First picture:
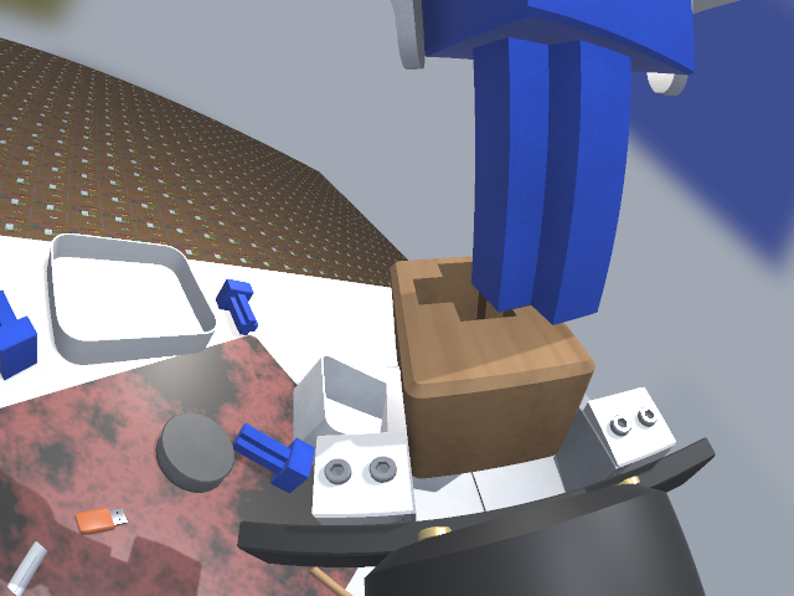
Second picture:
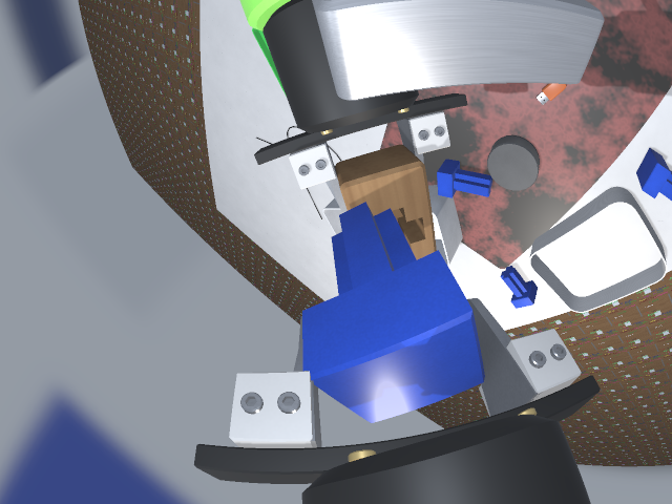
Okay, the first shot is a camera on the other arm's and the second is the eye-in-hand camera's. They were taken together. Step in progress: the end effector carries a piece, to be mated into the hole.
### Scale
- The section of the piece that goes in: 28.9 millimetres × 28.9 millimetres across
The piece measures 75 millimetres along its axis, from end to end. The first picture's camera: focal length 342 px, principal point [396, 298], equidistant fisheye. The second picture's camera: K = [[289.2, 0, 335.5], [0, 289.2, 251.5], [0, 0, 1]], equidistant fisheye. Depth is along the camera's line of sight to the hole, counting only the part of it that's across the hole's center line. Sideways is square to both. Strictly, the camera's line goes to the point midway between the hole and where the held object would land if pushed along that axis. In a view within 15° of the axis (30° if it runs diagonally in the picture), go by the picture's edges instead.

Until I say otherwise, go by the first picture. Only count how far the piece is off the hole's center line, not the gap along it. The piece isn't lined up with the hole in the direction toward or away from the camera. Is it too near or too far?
Too near
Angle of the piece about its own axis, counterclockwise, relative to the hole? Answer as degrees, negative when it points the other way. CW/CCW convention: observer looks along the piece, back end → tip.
+11
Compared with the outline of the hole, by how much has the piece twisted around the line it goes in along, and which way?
Anticlockwise, 11°.
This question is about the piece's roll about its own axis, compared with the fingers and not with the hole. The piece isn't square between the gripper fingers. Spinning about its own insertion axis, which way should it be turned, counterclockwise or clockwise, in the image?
clockwise
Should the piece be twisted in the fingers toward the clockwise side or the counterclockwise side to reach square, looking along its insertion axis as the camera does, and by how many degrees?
the clockwise side, 26 degrees
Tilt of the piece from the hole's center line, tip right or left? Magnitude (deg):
0°
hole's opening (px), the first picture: [472, 286]
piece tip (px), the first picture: [537, 289]
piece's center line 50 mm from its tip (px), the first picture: [553, 63]
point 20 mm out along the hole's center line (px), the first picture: [476, 210]
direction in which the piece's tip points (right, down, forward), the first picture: [0.05, 0.86, 0.51]
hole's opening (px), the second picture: [395, 237]
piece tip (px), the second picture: [366, 231]
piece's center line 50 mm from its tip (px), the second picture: [391, 315]
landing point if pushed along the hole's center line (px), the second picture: [364, 228]
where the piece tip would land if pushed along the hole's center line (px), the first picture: [534, 302]
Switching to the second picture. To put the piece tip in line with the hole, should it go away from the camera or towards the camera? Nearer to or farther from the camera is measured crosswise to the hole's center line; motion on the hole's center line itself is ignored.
away
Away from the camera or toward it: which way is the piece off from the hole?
toward
